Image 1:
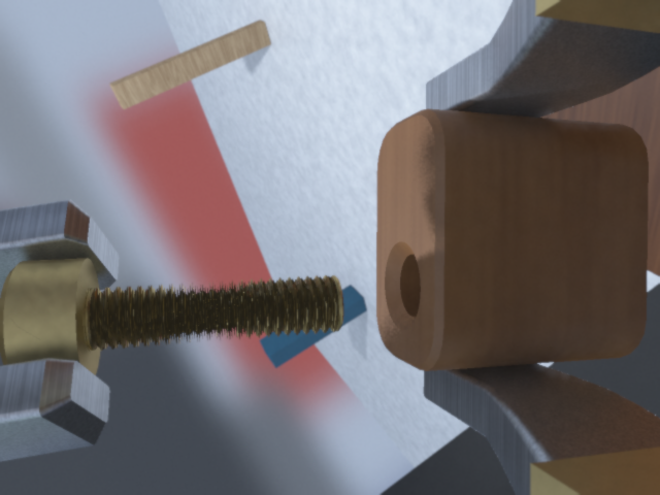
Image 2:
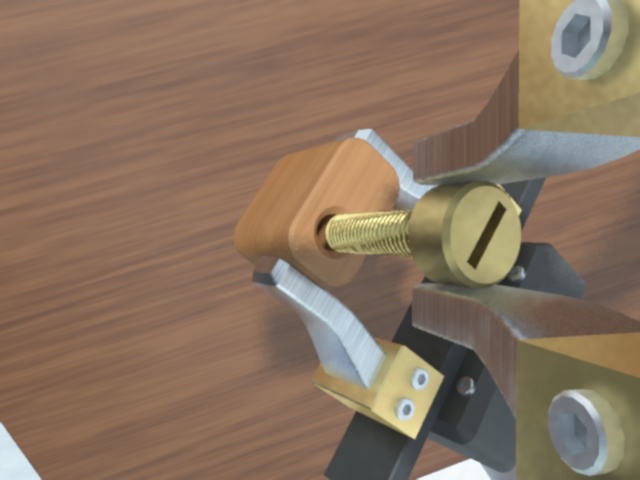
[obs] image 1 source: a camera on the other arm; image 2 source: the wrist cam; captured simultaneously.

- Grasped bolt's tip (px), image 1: (337, 303)
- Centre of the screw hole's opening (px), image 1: (401, 285)
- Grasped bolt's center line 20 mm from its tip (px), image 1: (186, 313)
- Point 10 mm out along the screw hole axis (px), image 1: (330, 287)
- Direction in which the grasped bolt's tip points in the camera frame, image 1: [0.97, -0.04, 0.23]
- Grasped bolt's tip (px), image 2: (341, 233)
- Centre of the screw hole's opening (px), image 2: (336, 232)
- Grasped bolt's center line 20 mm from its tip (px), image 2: (400, 233)
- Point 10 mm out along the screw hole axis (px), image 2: (363, 232)
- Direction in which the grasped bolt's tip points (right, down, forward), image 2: [-0.48, -0.02, 0.88]
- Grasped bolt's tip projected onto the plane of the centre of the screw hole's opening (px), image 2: (320, 233)
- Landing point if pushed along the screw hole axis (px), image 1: (391, 301)
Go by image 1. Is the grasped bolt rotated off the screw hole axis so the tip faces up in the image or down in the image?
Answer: Up
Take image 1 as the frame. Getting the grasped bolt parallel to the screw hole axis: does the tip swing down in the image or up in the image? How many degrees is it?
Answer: 2° down
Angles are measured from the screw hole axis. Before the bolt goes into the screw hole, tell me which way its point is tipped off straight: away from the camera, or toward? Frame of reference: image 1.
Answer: Toward
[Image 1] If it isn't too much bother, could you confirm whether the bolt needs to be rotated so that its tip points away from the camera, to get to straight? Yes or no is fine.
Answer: Yes
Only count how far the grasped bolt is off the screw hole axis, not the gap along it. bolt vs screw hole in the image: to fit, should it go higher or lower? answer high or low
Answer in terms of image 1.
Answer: high
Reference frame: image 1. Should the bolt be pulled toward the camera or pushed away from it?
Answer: pulled
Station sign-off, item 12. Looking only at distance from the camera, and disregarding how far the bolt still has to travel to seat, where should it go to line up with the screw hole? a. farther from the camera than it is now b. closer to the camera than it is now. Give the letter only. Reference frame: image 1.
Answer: b
